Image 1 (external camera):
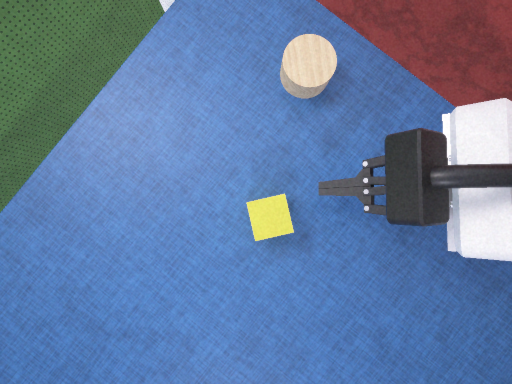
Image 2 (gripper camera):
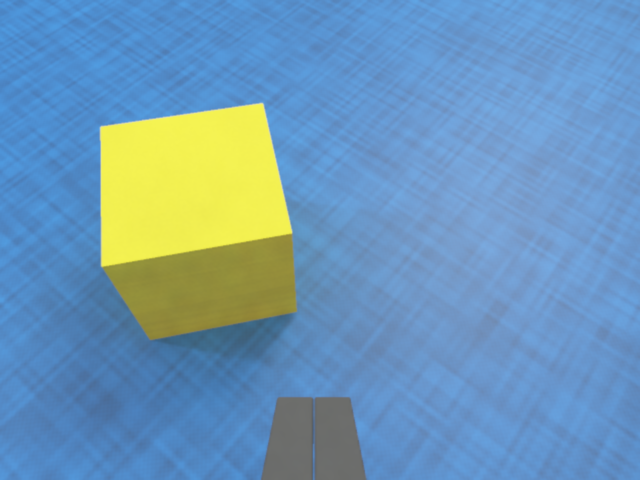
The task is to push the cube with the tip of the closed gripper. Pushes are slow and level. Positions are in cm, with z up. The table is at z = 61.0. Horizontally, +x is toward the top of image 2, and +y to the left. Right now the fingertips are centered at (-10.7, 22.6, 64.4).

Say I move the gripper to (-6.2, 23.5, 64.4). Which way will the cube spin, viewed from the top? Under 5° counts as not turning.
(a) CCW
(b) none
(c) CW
a

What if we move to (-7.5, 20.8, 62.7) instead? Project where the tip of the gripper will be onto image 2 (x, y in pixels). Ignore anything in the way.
(385, 306)

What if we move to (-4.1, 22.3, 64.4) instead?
(327, 153)
